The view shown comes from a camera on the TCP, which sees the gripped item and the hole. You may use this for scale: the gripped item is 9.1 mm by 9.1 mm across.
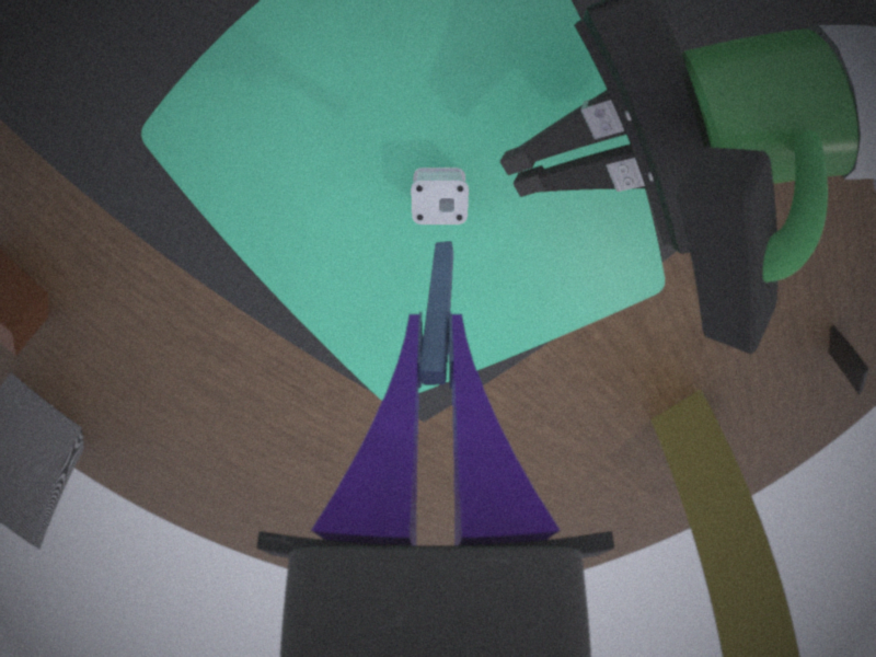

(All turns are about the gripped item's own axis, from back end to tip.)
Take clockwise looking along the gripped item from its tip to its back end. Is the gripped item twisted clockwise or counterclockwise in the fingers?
Clockwise
